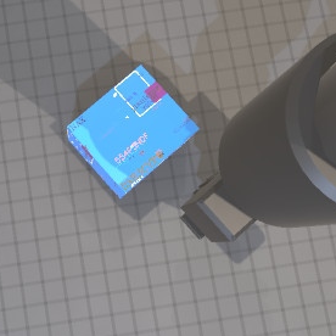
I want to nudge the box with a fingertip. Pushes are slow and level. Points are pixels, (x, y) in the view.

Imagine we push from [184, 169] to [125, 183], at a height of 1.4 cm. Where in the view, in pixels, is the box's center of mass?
[130, 134]

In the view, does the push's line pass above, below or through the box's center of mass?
Below it

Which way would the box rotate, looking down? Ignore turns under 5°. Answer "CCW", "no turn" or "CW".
CW
